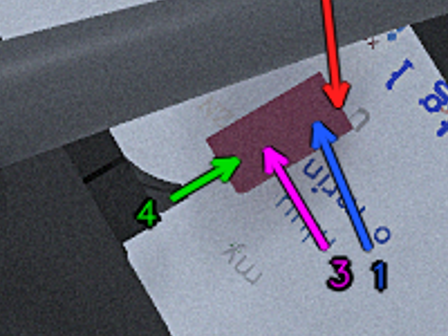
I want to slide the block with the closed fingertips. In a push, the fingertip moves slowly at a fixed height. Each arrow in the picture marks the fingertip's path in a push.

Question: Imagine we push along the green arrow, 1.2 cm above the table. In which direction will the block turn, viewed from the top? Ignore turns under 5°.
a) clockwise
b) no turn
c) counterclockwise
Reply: b
